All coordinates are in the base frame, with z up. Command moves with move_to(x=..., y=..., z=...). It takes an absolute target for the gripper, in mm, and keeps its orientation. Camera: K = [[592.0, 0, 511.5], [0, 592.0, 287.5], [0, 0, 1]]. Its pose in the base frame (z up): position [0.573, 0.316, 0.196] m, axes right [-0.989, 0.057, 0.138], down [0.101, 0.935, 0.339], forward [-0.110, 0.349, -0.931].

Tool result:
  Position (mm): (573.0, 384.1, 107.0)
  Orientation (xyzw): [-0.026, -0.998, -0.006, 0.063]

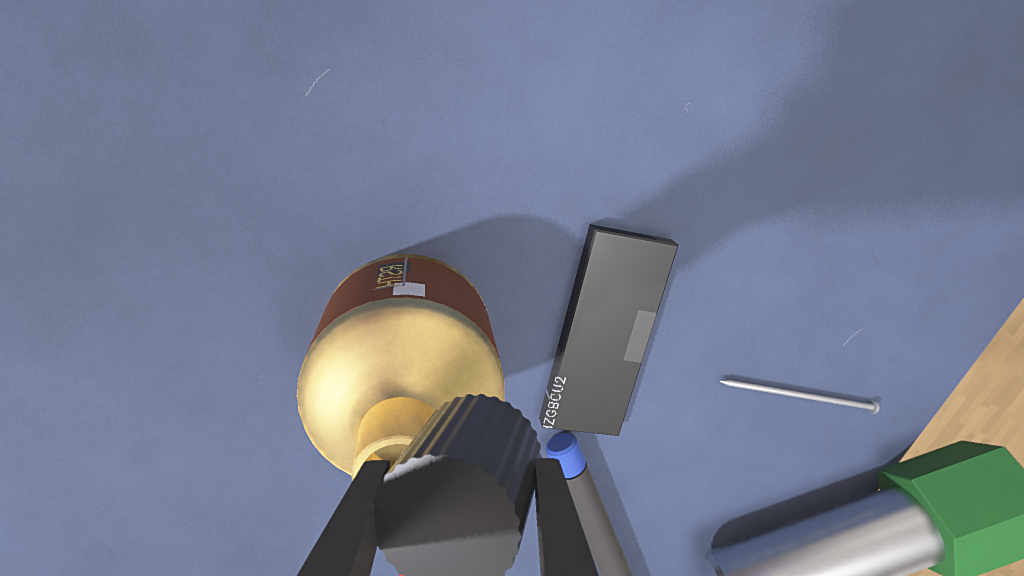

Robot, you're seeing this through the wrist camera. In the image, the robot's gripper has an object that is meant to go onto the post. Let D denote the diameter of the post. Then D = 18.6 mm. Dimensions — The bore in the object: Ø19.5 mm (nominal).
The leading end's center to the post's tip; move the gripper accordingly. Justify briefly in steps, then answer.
Now at (573.0, 384.1, 107.0)
Move by (16.9, 6.2, -4.3)
x: 573.0 + 16.9 = 589.9
y: 384.1 + 6.2 = 390.3
z: 107.0 - 4.3 = 102.7
=> move_to(x=589.9, y=390.3, z=102.7)
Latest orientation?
[-0.026, -0.998, -0.006, 0.063]
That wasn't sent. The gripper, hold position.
move_to(x=573.0, y=384.1, z=107.0)
